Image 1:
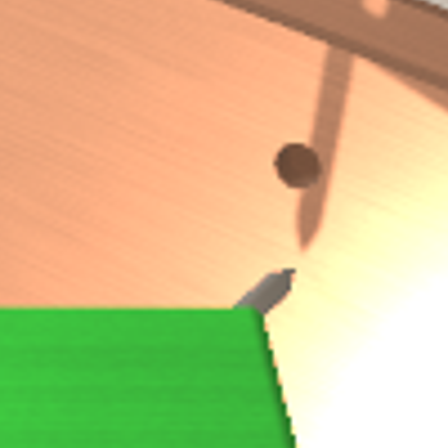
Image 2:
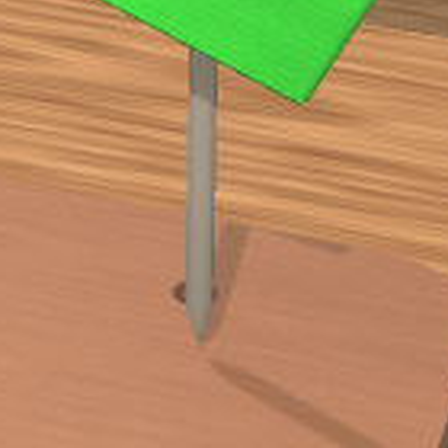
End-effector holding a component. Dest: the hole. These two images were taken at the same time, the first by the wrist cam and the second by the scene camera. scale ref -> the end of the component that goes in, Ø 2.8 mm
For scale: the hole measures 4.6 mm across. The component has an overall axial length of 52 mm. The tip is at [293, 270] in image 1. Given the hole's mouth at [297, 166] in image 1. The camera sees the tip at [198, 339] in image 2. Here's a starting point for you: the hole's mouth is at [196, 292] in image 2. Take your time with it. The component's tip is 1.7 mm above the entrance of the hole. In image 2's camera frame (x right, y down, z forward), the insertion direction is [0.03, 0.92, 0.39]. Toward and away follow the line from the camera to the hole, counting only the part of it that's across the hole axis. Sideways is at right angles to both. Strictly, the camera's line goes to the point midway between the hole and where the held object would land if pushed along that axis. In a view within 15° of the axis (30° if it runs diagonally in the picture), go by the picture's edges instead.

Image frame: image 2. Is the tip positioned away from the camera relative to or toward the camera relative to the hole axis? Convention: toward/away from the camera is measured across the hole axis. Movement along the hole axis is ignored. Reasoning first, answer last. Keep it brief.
Image 2: tip at [198, 339], hole at [196, 292]
Image 1: tip at [293, 270], hole at [297, 166]
Let g be the gap along the axis, d the offset away from image 2's camera, and s the offset to the right in image 2
s ≈ 0.3 mm
In image 2 it looks -4.6 mm out along the axis: 0.81 g + 0.59 d = -4.6
In image 1 it looks 7.2 mm out along the axis: 0.5 g - 0.65 d - 0.58 s = 7.2
Solving: g = 1.7 mm, d = -10.1 mm
=> Toward
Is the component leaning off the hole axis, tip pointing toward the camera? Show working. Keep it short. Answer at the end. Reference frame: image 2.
If it were straight, the component would be seen about 53° from end-on
It's seen about 57° from end-on
Its rear end leans 57 - 53 = 4° away from the camera, so its tip points toward the camera
=> Yes
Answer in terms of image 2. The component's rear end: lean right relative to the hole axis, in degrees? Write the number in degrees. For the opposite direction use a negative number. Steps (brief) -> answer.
Tip at [198, 339]
30 mm back along its center line: [203, 70]
If it were straight, that would be at [202, 82]
The difference has a component of 0.3 px right
At about 10.44 px/mm, that's 0.3 / 10.44 = 0.0 mm
Its rear end leans asin(0.0 / 30) = 0° that way
=> 0
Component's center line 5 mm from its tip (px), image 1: [274, 287]
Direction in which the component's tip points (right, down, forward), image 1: [0.48, -0.28, 0.83]
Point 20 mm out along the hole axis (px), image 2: [198, 126]
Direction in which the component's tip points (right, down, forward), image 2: [0.02, 0.94, 0.33]
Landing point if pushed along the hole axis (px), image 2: [198, 353]
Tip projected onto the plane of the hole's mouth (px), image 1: [299, 263]
